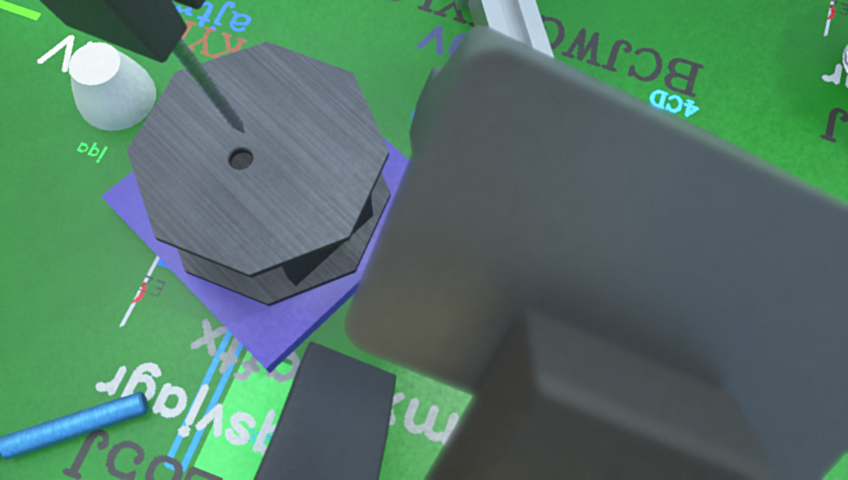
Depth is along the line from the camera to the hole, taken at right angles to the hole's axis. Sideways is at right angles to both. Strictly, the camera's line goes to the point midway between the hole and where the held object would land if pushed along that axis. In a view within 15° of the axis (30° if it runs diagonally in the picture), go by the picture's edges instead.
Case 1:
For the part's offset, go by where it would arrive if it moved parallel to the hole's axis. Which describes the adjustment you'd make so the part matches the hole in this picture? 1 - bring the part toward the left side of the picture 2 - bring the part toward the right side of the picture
1
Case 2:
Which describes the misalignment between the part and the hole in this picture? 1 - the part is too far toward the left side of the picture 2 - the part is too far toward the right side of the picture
2
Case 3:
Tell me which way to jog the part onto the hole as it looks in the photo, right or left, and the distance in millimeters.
Left, 2.9 millimeters
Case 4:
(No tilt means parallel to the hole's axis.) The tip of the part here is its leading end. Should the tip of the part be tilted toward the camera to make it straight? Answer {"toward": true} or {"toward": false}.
{"toward": false}
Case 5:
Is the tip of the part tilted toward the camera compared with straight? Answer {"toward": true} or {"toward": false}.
{"toward": true}
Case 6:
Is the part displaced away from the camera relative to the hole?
Yes
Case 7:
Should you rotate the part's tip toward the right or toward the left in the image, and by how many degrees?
Toward the left, 9°
